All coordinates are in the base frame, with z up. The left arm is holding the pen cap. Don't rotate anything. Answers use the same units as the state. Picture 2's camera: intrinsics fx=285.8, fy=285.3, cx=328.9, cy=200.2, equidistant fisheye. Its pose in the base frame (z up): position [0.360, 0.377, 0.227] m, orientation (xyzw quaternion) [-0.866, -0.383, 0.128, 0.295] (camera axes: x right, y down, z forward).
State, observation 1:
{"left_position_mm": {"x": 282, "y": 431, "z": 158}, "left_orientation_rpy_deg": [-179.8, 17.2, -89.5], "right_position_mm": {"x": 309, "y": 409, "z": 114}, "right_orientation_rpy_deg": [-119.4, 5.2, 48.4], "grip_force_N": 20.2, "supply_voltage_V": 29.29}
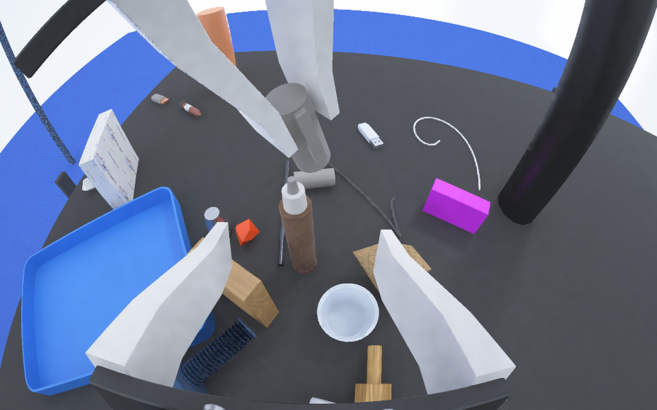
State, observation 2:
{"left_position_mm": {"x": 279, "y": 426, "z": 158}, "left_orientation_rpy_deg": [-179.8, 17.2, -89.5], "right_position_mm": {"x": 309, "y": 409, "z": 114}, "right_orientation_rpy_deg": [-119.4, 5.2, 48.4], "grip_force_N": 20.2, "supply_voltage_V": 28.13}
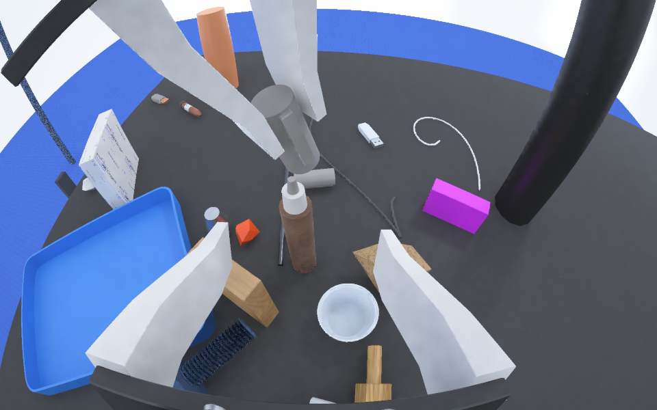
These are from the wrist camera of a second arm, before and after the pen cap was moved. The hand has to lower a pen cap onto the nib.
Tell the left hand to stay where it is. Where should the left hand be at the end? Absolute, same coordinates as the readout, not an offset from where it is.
{"x": 279, "y": 426, "z": 158}
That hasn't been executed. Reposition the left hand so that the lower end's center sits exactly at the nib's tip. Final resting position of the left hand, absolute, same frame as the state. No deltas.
{"x": 268, "y": 425, "z": 135}
